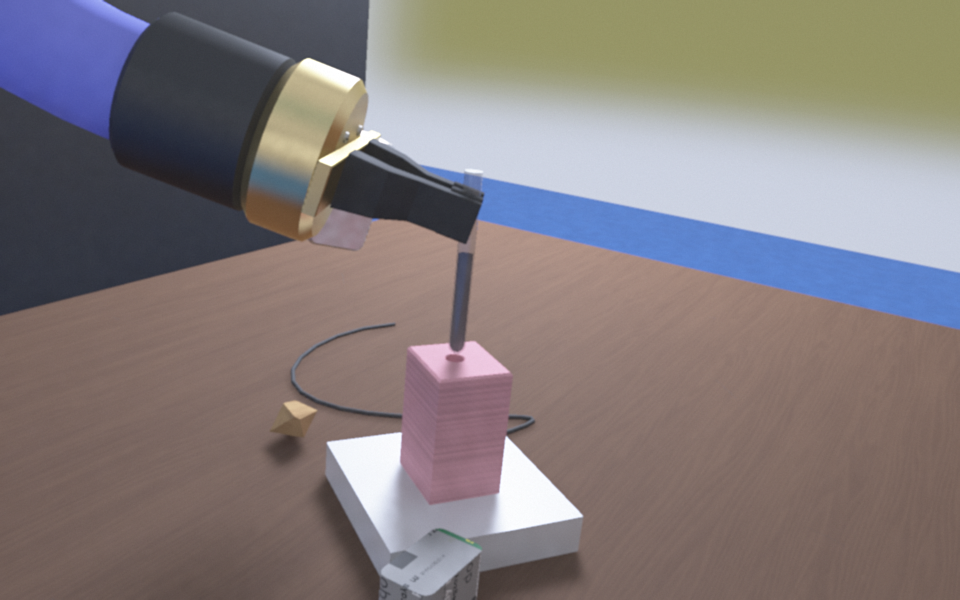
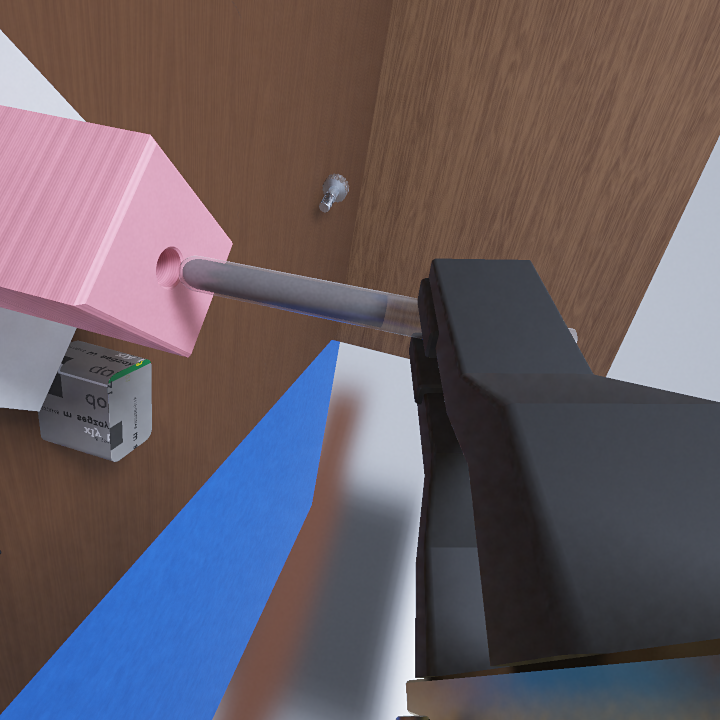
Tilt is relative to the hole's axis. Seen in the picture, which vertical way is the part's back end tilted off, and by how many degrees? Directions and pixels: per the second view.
Up, 2°
